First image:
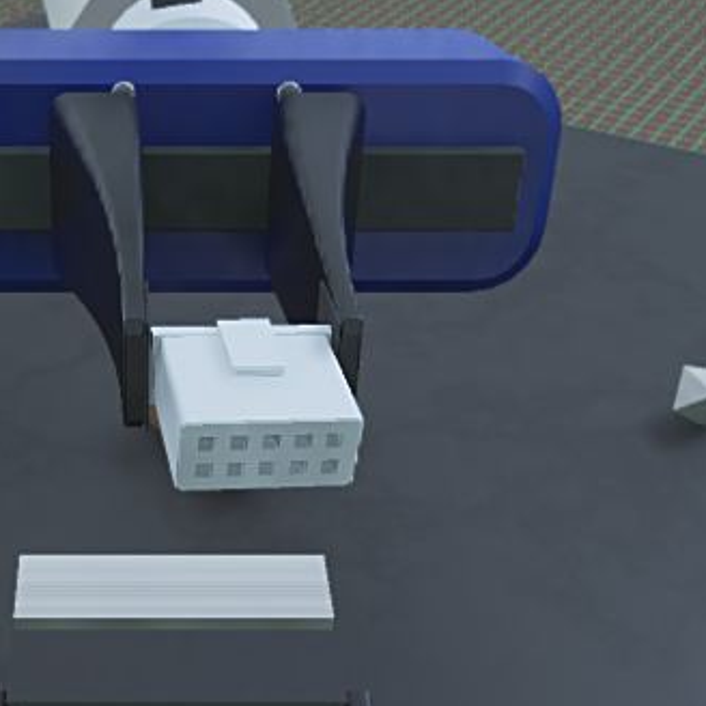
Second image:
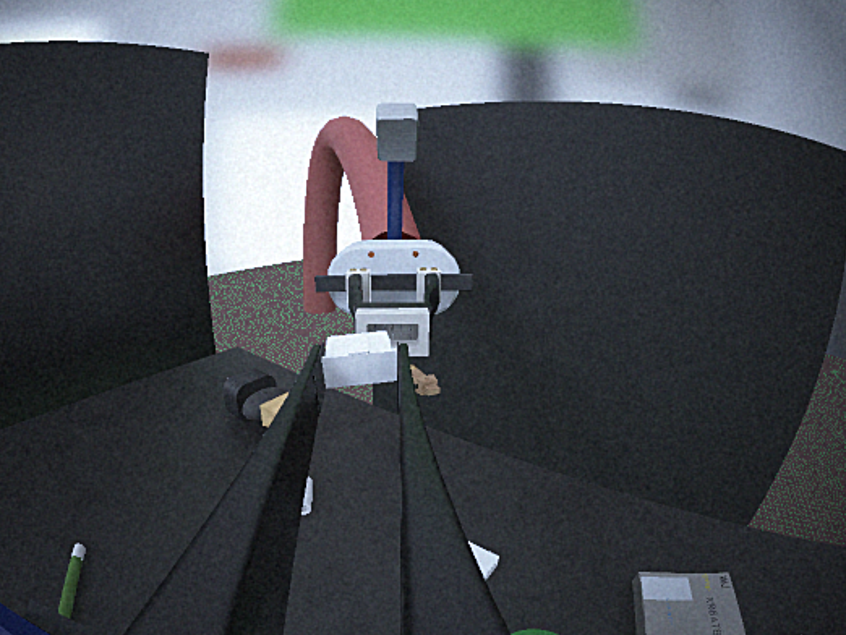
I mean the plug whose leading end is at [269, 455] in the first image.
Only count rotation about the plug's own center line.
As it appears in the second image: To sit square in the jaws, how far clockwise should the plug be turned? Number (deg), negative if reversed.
3.3
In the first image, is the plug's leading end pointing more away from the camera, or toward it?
Toward
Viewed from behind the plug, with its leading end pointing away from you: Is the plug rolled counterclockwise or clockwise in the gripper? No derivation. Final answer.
Counterclockwise
